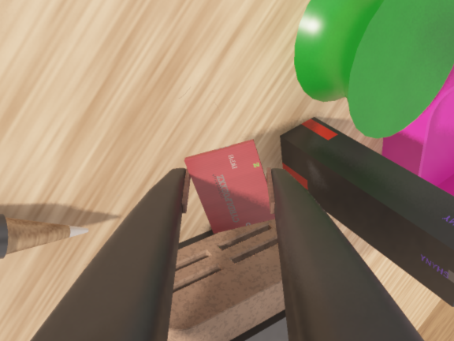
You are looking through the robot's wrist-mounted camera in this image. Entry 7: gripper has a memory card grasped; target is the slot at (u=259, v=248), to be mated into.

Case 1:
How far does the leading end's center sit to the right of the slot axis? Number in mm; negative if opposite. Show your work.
Leading end at x=245, y=224, slot at x=259, y=248
Gap along the axis ≈ 13.3 mm
Pushed straight in, it lands at x=243, y=251
Its miss has a component of 15.2 px to the left
Scale that way ≈ 2.62 px/mm
Offset = 15.2 / 2.62 = 5.8 mm
Answer: -5.8
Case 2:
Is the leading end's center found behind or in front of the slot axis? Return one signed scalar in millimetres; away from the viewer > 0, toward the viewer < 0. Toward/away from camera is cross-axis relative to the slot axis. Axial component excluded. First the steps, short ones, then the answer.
Leading end at x=245, y=224, slot at x=259, y=248
Gap along the axis ≈ 13.3 mm
Pushed straight in, it lands at x=243, y=251
Its miss has a component of 4.9 px toward the viewer
Scale that way ≈ 1.82 px/mm
Offset = 4.9 / 1.82 = 2.7 mm
Answer: -2.7
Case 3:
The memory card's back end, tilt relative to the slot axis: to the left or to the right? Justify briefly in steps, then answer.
Leading end at x=245, y=224
30 mm back along its center line: x=220, y=154
If it were straight, that would be at x=250, y=153
The difference has a component of 29.9 px to the left
At about 3.03 px/mm, that's 29.9 / 3.03 = 9.9 mm
Its back end leans asin(9.9 / 30) = 19° that way, so its leading end points to the right
Answer: left
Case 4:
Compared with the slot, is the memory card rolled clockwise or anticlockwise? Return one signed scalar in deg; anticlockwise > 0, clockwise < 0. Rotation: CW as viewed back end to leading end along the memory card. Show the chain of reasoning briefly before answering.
Across its leading end, its midline runs from x=214, y=232 to x=277, y=216
Matched to the slot, that would run from x=218, y=242 to x=270, y=207
So it's rolled about 34° clockwise
Answer: -34
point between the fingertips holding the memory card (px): x=228, y=172
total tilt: 19°
